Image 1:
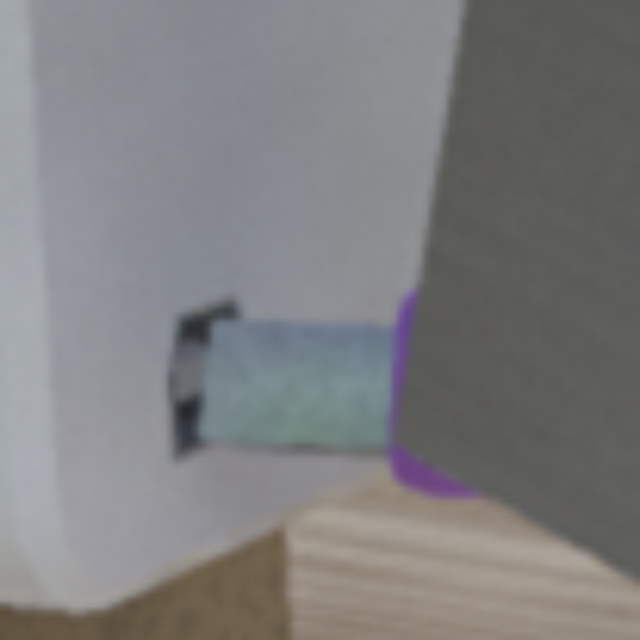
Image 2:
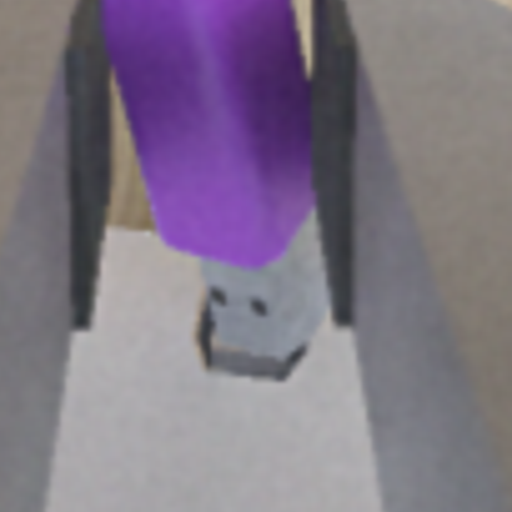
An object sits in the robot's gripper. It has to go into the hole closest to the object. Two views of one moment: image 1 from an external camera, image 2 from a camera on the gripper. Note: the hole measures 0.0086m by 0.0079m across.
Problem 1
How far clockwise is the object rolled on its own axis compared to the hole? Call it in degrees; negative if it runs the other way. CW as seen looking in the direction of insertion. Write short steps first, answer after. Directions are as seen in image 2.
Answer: Across its leading end, its midline runs from [229, 308] to [317, 331]
Matched to the hole, that would run from [223, 321] to [322, 319]
So it's rolled about 19° clockwise
Final answer: 19
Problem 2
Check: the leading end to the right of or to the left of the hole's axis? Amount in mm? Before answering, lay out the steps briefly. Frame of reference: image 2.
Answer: Leading end at [272, 320], hole at [251, 335]
Gap along the axis ≈ 2.0 mm
Pushed straight in, it lands at [272, 337]
Its miss has a component of 21.2 px to the right
Scale that way ≈ 12.57 px/mm
Offset = 21.2 / 12.57 = 1.7 mm
Final answer: right, 1.7 mm
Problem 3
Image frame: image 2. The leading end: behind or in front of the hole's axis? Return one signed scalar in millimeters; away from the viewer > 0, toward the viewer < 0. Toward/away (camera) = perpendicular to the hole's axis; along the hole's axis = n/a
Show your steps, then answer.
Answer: Image 2: leading end at [272, 320], hole at [251, 335]
Image 1: leading end at [225, 384], hole at [210, 375]
Let g be the gap along the axis, d the offset away from image 2's camera, and s the offset to the right in image 2
s ≈ 1.7 mm
In image 2 it looks 1.2 mm out along the axis: 0.67 g + 0.74 d - 0.01 s = 1.2
In image 1 it looks 0.5 mm across the axis (down is positive): 0.92 d + 0.38 s = 0.5
Solving: g = 2.0 mm, d = -0.2 mm
Final answer: -0.2
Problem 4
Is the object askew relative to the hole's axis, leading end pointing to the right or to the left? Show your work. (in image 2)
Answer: Leading end at [272, 320]
30 mm back along its center line: [200, 24]
If it were straight, that would be at [278, 25]
The difference has a component of 77.9 px to the left
At about 14.26 px/mm, that's 77.9 / 14.26 = 5.5 mm
Its back end leans asin(5.5 / 30) = 11° that way, so its leading end points to the right
Final answer: right
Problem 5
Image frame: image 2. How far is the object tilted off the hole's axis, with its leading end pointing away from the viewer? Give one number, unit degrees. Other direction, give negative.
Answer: -1
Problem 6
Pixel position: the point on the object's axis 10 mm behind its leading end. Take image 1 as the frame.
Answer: [385, 391]
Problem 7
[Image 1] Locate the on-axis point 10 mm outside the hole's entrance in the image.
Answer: [357, 389]
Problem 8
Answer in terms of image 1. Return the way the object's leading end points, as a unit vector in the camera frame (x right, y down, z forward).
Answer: [-0.97, -0.06, 0.23]
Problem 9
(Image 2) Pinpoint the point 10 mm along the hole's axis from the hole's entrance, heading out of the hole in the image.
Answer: [252, 246]
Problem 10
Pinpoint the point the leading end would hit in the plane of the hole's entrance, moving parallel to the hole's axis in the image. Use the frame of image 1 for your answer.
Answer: [195, 382]
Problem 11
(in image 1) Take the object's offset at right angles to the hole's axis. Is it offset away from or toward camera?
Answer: Toward
